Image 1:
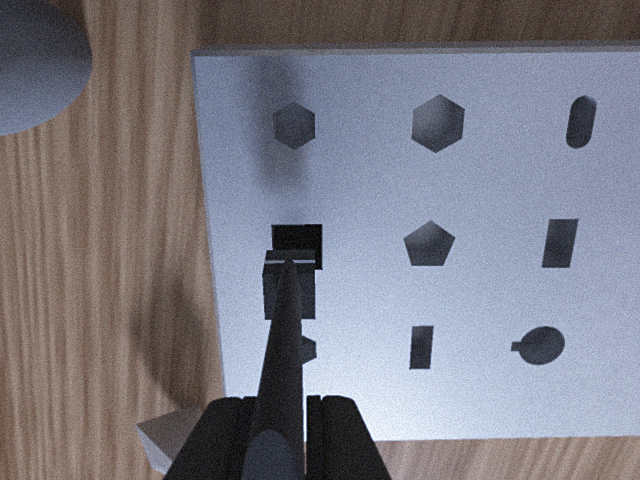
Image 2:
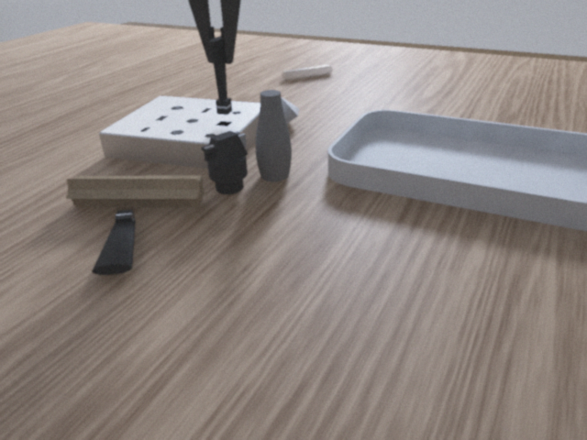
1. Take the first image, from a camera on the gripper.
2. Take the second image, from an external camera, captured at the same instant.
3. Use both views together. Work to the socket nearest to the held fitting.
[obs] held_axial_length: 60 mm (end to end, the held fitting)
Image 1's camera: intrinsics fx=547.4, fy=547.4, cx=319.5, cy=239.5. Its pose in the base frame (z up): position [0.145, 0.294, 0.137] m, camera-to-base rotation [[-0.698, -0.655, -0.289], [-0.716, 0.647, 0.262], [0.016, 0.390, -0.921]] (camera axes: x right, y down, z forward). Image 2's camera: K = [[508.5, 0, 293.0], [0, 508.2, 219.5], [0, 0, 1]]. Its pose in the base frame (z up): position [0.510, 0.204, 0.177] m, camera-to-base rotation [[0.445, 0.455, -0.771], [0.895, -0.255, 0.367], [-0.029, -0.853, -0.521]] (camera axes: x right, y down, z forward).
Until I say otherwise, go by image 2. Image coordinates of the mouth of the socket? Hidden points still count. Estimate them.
(224, 123)
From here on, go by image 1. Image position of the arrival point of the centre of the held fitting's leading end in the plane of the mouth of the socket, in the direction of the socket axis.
(292, 252)
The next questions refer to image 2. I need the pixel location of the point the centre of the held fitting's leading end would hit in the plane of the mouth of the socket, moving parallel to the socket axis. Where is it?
(225, 123)
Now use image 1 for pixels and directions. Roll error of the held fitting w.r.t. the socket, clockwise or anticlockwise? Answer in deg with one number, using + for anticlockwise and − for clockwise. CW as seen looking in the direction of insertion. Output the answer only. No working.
0
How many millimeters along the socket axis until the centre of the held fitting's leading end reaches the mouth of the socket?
9 mm
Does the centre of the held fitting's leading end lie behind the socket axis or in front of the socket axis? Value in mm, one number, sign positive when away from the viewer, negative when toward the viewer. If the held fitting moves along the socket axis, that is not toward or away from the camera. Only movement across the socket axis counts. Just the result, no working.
1
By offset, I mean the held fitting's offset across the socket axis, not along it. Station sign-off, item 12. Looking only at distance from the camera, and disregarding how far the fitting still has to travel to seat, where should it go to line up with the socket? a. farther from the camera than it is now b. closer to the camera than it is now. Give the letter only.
b
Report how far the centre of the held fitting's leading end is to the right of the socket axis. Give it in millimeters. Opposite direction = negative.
-1
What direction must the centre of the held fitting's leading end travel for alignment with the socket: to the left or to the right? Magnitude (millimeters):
Right, 1 mm
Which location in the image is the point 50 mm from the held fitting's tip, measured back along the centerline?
(278, 441)
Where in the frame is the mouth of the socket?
(297, 247)
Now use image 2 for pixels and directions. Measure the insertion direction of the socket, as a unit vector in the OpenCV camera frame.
[0.03, 0.85, 0.52]
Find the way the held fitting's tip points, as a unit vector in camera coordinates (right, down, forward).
[0.03, 0.85, 0.52]
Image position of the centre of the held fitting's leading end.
(224, 112)
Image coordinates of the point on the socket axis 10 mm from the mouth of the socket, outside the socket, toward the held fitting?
(222, 112)
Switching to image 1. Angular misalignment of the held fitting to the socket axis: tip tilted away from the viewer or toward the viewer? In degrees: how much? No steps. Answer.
0°
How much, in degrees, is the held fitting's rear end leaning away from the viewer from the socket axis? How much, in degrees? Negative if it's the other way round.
0
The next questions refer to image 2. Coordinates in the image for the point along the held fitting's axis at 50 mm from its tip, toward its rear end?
(218, 52)
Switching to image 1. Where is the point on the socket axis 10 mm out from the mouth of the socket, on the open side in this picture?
(296, 266)
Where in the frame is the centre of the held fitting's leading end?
(291, 270)
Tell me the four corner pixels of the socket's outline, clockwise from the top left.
(271, 224), (322, 223), (322, 270), (273, 270)
